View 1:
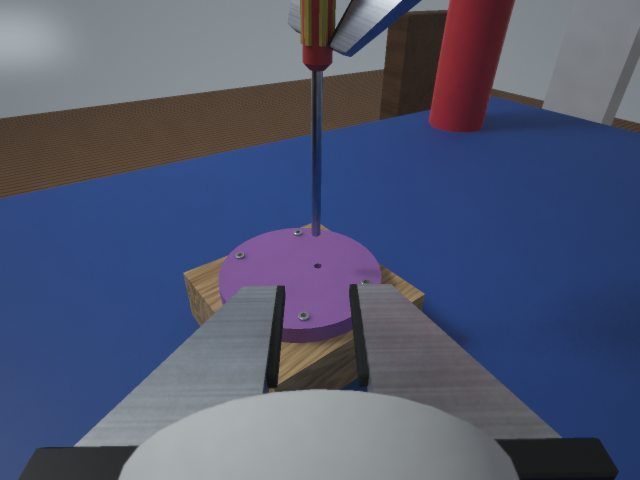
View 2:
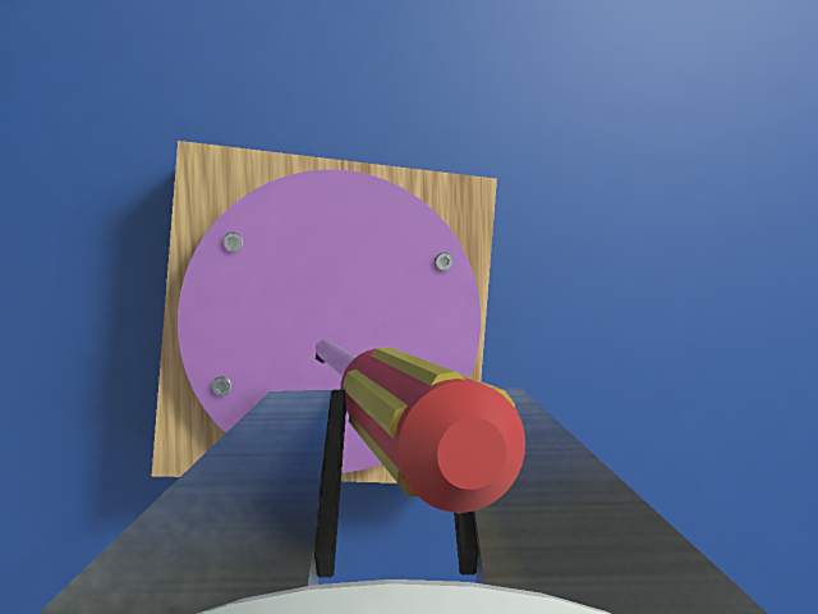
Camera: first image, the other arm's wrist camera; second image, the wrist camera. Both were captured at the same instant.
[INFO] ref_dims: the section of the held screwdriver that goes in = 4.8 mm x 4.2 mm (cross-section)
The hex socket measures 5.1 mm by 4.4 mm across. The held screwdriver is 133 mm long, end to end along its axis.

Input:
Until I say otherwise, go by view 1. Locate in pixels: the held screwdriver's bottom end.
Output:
[315, 234]
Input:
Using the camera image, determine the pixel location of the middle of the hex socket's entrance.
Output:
[318, 265]
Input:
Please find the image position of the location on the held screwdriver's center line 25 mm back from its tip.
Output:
[316, 193]
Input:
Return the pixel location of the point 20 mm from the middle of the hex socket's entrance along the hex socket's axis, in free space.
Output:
[318, 237]
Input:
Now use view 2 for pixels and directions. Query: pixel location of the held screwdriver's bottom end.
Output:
[323, 348]
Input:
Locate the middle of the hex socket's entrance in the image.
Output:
[322, 355]
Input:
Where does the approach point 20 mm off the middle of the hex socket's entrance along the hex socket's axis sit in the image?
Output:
[330, 361]
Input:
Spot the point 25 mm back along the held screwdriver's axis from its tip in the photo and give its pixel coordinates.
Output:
[334, 355]
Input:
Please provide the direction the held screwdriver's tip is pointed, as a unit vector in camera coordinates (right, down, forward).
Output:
[-0.21, -0.02, 0.98]
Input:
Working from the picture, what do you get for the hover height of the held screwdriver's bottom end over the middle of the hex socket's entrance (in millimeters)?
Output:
24
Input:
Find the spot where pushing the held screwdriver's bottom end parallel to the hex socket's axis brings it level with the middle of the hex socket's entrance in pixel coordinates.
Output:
[315, 342]
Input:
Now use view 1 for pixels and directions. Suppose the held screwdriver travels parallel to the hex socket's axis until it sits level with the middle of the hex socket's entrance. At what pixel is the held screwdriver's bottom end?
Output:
[315, 270]
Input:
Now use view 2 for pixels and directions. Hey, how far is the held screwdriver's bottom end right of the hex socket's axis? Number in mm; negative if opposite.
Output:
-2
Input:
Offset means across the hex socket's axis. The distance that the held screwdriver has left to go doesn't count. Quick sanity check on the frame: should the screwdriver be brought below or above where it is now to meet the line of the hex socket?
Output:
Below
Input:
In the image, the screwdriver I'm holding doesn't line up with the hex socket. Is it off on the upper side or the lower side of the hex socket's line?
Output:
upper
